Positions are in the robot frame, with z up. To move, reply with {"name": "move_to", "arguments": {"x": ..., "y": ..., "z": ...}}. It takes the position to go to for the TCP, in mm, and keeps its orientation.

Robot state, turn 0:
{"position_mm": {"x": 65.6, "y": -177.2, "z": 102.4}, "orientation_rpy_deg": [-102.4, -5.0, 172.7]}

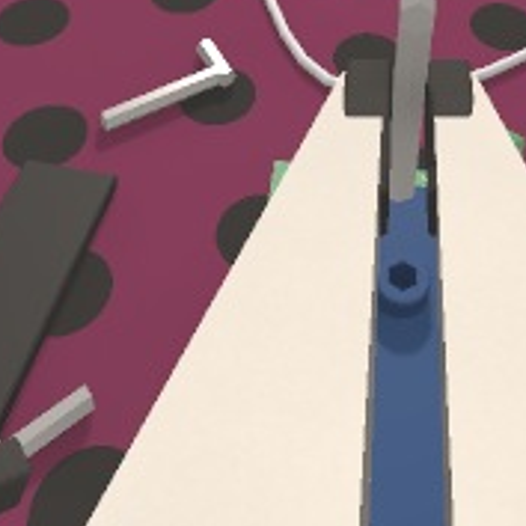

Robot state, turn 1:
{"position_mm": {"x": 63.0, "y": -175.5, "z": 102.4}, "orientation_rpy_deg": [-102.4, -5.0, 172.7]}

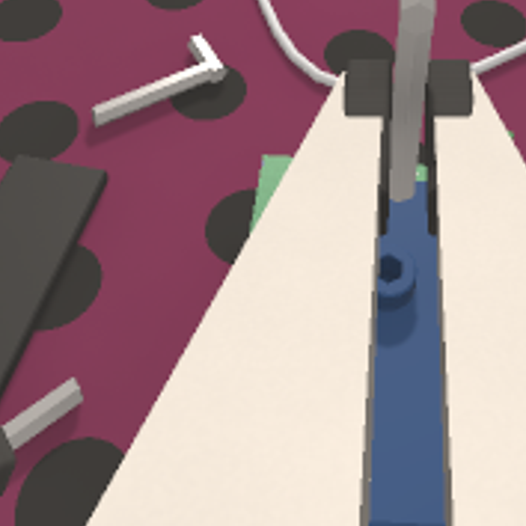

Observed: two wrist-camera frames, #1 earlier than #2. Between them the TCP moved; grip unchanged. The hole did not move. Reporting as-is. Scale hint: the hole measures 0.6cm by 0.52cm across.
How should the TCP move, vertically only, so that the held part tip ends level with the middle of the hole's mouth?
{"name": "move_to", "arguments": {"x": 63.0, "y": -175.5, "z": 60.6}}
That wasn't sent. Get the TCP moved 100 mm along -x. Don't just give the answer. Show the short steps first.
Now at {"x": 63.0, "y": -175.5, "z": 102.4}
Move by {"x": -100.0, "y": 0.0, "z": 0.0}
x: 63.0 - 100.0 = -37.0
y: -175.5 + 0.0 = -175.5
z: 102.4 + 0.0 = 102.4
So: {"name": "move_to", "arguments": {"x": -37.0, "y": -175.5, "z": 102.4}}
